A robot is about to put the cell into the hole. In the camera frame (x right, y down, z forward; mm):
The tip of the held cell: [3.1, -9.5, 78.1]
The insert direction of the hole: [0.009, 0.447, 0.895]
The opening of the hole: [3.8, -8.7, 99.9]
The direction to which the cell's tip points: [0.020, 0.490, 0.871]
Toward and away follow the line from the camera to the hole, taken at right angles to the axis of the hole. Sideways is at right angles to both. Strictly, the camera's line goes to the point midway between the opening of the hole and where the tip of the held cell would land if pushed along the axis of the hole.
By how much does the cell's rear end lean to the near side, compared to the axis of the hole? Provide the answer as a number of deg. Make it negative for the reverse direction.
-3
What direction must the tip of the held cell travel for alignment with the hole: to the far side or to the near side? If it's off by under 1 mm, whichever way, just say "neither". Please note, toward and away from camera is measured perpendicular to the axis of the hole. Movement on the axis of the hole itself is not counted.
Far side
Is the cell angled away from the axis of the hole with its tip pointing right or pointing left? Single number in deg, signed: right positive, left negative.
+1
